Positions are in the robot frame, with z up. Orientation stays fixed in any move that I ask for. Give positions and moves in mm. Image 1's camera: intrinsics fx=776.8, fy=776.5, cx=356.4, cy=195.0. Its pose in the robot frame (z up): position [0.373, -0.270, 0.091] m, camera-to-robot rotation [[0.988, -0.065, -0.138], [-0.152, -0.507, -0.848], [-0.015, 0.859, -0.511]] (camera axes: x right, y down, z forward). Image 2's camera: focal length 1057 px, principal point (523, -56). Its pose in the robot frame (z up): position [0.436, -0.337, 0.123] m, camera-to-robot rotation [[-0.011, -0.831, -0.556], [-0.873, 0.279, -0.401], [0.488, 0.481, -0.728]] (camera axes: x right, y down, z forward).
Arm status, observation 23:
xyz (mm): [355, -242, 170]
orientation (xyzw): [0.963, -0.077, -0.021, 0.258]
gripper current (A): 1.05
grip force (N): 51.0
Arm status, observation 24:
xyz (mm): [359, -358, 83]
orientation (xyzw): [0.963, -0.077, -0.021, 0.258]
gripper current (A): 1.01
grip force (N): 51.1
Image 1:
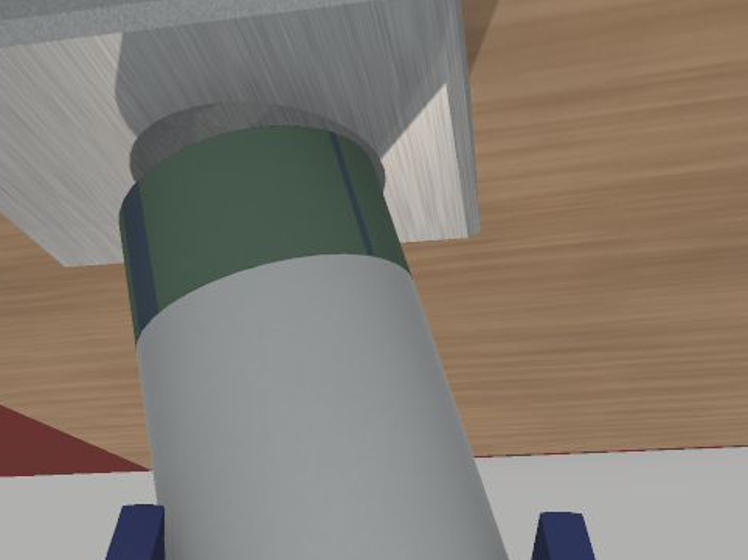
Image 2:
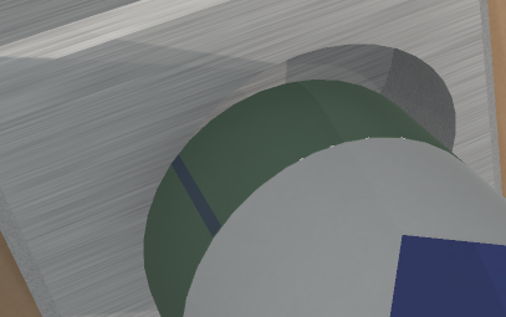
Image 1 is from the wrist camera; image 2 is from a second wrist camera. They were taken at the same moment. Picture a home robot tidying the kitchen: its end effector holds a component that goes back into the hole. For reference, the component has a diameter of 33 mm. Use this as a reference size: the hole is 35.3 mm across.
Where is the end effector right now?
[359, -358, 83]

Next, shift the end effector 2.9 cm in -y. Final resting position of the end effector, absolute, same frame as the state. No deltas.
[359, -387, 83]

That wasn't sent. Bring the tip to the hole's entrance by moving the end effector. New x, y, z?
[358, -363, 76]
